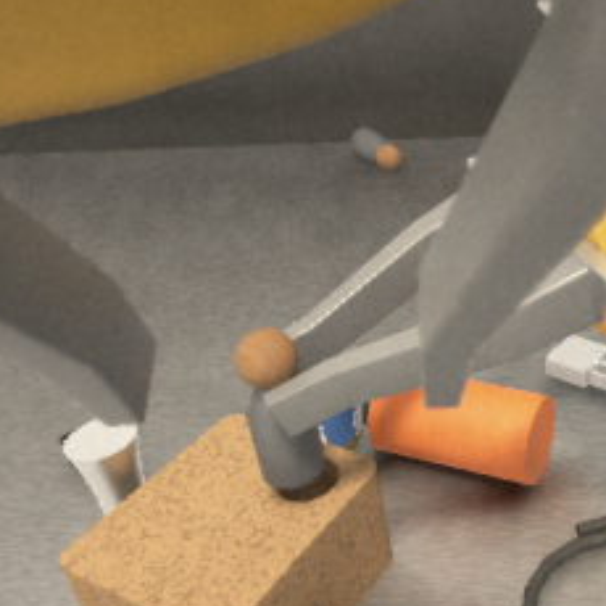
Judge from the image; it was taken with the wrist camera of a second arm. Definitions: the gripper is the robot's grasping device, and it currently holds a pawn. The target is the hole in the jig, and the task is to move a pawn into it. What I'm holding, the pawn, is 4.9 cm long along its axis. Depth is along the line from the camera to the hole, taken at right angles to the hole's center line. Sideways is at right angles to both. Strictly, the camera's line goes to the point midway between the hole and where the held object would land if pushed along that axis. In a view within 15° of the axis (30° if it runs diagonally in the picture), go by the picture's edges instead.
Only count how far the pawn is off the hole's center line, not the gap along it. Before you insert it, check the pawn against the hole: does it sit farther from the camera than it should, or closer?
Closer
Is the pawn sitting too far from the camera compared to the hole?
No
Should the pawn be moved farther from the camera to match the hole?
Yes
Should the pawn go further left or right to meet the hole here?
right
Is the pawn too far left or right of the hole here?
left
